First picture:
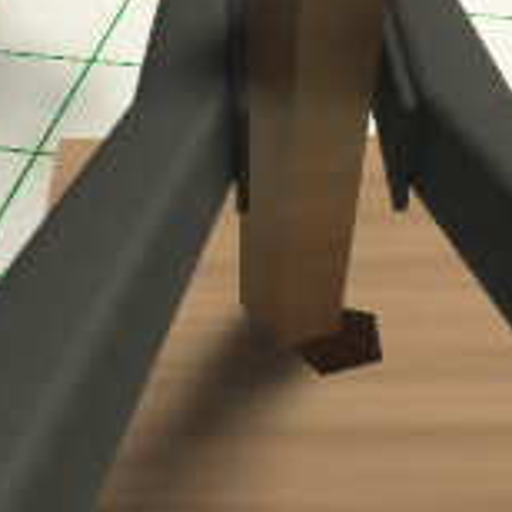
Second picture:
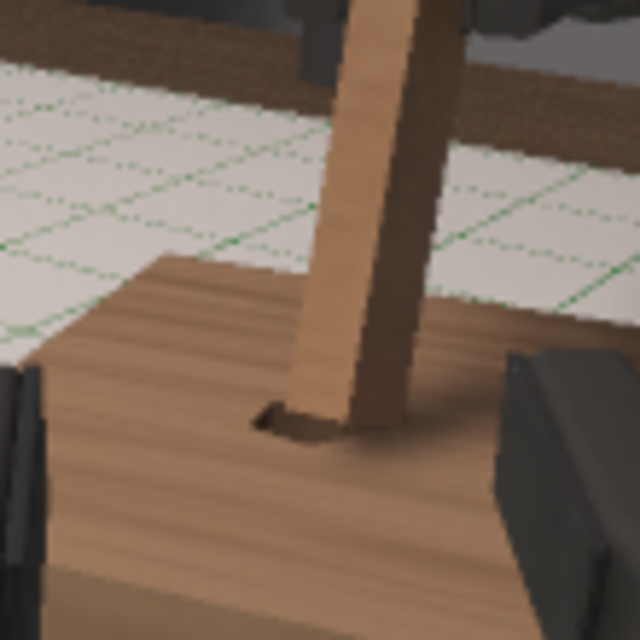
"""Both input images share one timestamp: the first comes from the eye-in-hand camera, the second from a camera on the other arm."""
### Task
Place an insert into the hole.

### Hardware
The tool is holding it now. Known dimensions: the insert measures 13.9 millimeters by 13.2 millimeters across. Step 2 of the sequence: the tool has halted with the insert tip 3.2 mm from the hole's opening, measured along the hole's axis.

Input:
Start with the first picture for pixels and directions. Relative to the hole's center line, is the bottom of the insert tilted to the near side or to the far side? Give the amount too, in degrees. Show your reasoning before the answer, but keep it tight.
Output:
If it were straight, the insert would be seen about 47° from end-on
It's seen about 29° from end-on
Its back end leans 47 - 29 = 18° to the near side, so its bottom points to the far side
Final answer: 18° to the far side
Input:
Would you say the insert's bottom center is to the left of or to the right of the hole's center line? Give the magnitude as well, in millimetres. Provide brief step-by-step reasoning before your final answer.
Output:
Bottom at [292, 302], hole at [334, 337]
Gap along the axis ≈ 3.2 mm
Pushed straight in, it lands at [292, 319]
Its miss has a component of 41.9 px left
Scale that way ≈ 7.4 px/mm
Offset = 41.9 / 7.4 = 5.7 mm
Final answer: 5.7 mm left
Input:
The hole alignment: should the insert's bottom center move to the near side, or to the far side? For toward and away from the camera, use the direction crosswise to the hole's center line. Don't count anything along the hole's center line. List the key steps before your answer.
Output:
The first picture: bottom at [292, 302], hole at [334, 337]
The second picture: bottom at [341, 416], hole at [305, 422]
Let g be the gap along the axis, d the offset away from the first picture's camera, and s the offset to the right in the first picture
s ≈ -5.7 mm
In the first picture it looks 4.2 mm out along the axis: 0.71 g + 0.7 d + 0.02 s = 4.2
In the second picture it looks 1.1 mm out along the axis: 0.92 g - 0.37 d + 0.14 s = 1.1
Solving: g = 3.2 mm, d = 2.9 mm
Final answer: Near side
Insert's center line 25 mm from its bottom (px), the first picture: [300, 201]
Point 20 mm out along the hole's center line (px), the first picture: [338, 222]
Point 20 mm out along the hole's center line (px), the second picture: [318, 269]
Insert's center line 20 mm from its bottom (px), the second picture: [369, 251]
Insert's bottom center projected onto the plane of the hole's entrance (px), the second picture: [339, 440]
